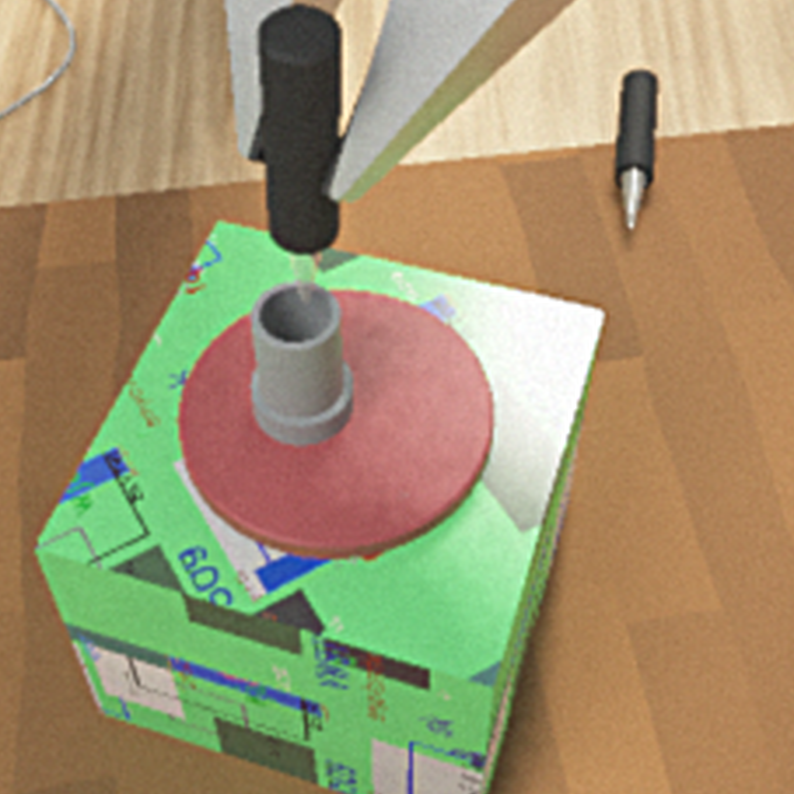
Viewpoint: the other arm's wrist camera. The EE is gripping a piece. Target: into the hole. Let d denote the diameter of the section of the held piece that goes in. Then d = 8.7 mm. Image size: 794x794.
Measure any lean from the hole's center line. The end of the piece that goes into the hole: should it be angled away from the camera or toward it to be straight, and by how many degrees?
Toward the camera, 5°
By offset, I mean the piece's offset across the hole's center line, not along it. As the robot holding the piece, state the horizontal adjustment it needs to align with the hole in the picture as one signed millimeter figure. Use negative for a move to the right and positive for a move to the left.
+2 mm
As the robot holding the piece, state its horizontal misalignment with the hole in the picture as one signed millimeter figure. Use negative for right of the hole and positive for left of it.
-2 mm
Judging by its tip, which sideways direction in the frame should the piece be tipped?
Right
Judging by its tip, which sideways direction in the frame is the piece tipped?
Left
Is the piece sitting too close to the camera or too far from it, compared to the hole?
Too far
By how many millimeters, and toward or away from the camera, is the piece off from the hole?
3 mm away from the camera.
